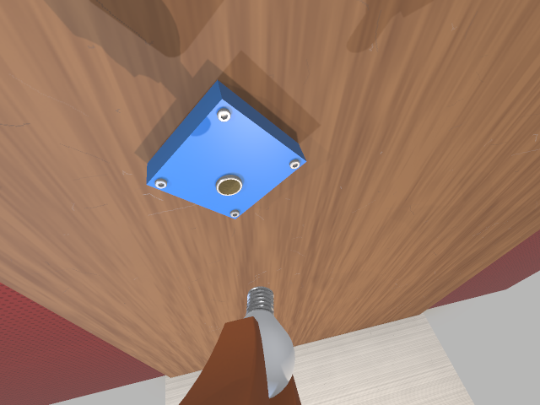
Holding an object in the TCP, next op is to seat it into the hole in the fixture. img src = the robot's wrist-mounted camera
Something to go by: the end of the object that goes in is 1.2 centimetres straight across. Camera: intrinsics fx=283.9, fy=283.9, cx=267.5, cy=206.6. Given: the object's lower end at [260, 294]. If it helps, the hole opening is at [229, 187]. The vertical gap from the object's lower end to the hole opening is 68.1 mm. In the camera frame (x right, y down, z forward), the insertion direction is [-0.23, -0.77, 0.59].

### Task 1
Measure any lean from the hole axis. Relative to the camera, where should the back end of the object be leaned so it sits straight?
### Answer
Away from the camera
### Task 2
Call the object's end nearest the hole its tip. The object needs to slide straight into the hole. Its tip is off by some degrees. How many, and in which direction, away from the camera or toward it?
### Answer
17 degrees, away from the camera.
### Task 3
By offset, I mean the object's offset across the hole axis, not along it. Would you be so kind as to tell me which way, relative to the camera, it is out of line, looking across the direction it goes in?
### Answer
Toward the camera
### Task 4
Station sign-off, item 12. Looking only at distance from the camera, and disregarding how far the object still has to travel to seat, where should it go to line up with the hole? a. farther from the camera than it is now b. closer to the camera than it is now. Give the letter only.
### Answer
a
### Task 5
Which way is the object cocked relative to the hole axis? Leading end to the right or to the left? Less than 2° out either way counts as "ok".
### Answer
right
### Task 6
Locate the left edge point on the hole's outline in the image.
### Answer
[218, 189]
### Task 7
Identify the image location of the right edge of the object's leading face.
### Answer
[273, 293]
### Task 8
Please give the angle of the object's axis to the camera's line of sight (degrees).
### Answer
54°
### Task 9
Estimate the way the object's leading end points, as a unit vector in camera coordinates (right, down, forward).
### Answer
[0.01, -0.59, 0.80]
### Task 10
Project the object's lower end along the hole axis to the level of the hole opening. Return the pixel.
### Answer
[236, 184]
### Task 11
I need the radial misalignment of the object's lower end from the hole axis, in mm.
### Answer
4 mm
